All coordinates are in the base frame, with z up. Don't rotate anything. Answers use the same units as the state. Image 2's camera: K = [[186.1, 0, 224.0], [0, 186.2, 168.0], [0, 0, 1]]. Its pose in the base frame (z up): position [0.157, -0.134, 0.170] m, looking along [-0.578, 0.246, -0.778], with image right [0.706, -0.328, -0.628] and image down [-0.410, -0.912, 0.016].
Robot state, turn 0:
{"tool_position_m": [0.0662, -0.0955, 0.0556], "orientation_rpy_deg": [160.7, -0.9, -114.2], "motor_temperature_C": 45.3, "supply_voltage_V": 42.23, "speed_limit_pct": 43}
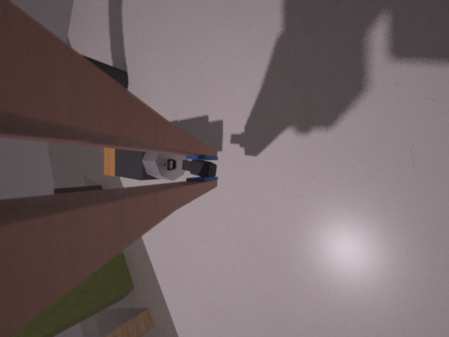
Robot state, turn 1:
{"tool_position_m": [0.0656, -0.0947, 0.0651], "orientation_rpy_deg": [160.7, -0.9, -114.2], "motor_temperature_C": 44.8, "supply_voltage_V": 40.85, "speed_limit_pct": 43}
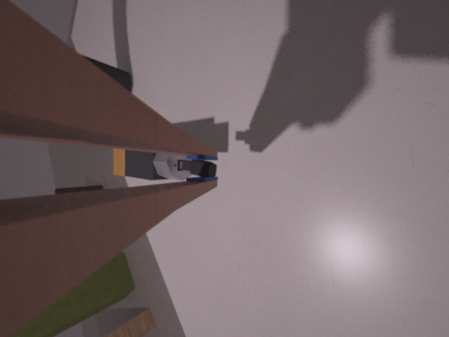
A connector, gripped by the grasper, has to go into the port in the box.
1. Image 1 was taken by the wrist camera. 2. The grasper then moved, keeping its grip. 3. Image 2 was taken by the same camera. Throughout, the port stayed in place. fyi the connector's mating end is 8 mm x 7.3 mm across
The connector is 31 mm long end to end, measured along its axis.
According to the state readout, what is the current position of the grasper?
[0.0656, -0.0947, 0.0651]

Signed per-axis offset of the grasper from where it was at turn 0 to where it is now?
[-0.0006, 0.0008, 0.0095]
